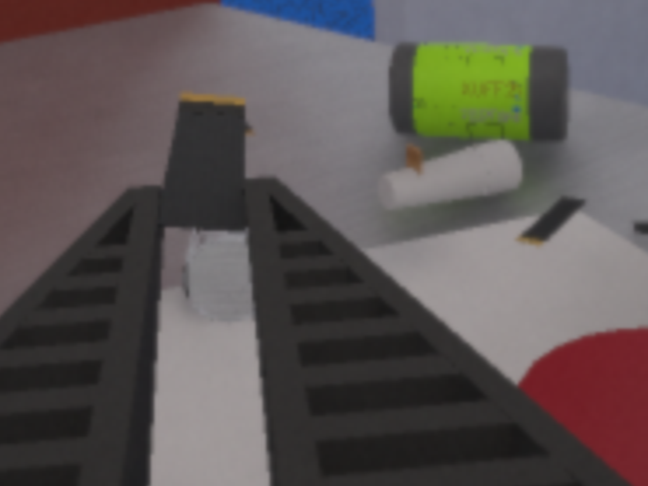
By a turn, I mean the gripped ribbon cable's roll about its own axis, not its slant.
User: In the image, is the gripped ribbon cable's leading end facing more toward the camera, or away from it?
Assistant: Away
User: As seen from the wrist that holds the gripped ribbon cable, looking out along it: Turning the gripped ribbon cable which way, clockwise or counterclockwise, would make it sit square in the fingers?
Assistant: Counterclockwise
